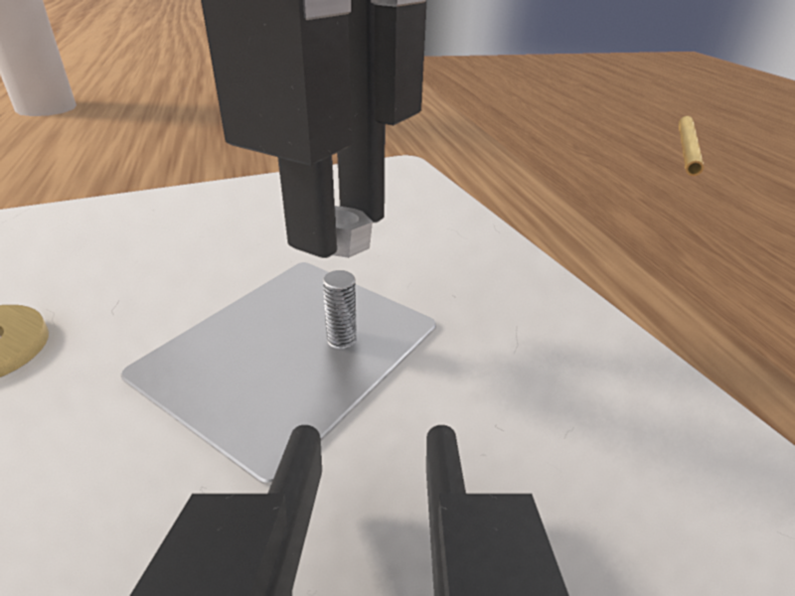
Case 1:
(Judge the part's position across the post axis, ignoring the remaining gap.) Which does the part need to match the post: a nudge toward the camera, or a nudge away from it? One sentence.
It needs a nudge toward the camera.
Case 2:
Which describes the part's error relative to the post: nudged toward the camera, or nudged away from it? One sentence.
It's nudged away from the camera.
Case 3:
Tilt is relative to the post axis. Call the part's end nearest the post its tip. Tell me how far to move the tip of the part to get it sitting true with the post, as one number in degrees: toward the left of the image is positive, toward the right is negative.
-6°
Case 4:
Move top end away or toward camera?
toward
